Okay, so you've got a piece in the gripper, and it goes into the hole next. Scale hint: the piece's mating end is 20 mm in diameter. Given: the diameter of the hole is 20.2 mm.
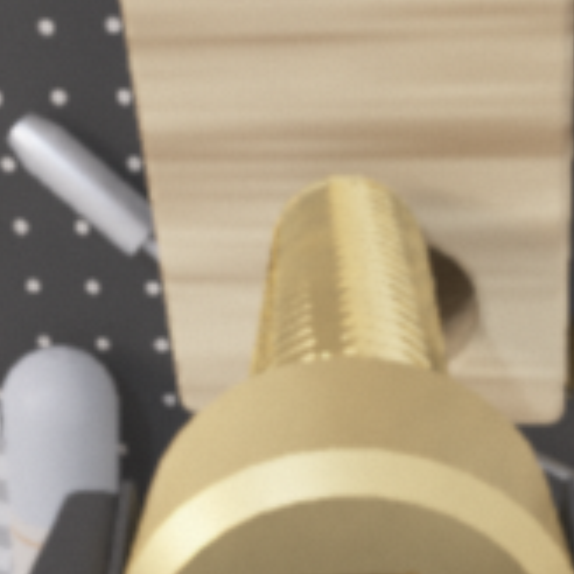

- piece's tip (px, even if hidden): [347, 247]
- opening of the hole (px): [405, 312]
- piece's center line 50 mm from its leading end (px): [348, 415]
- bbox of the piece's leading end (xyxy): [277, 179, 416, 313]
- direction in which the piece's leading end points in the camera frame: [0.00, -0.44, 0.90]
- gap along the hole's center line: 6.8 mm
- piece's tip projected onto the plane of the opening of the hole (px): [355, 228]
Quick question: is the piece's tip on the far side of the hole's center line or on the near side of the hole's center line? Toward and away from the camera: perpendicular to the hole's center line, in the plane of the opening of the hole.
near side
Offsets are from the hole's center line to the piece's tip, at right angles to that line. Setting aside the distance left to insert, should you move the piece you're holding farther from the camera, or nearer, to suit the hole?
Farther
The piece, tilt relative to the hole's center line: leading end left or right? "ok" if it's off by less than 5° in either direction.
left
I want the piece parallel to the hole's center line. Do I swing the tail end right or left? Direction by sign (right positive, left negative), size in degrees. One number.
-7.9
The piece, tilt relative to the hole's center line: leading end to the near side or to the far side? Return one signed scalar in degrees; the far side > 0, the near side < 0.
7.5
